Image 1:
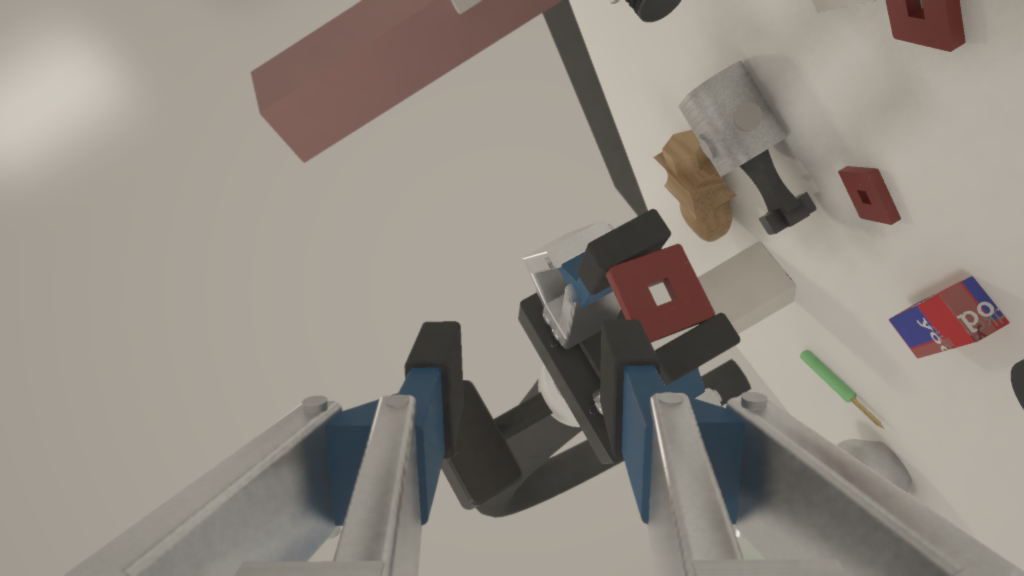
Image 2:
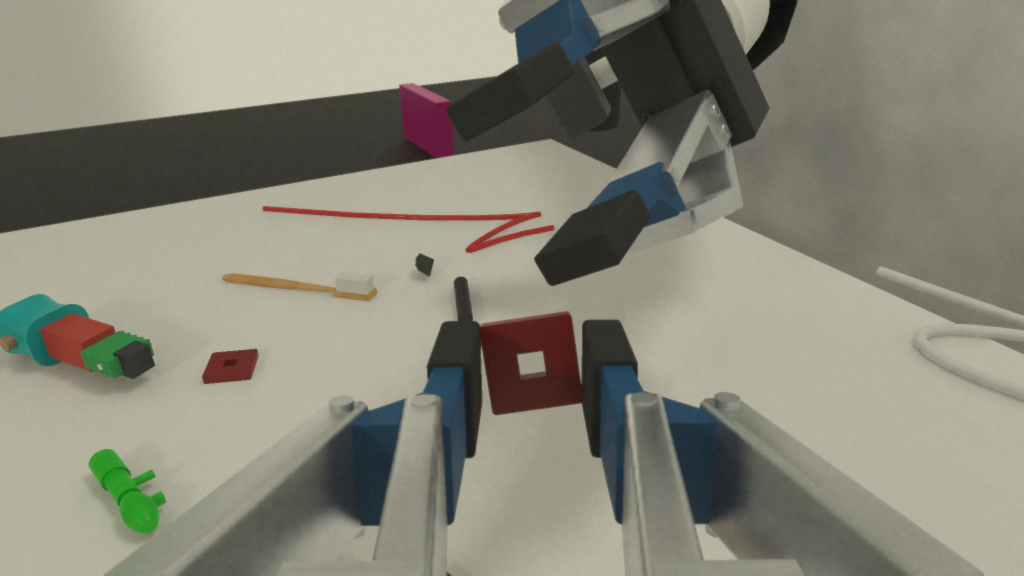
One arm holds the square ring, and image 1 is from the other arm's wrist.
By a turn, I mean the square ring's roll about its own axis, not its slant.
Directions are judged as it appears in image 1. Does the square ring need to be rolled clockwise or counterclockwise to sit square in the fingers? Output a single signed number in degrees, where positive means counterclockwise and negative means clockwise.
8

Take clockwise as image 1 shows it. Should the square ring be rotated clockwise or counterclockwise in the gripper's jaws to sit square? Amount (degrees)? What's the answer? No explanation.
Counterclockwise, 8°

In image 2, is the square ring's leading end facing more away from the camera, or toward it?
Away

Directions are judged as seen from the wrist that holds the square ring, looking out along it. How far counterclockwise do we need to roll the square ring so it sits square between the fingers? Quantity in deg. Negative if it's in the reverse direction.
-8
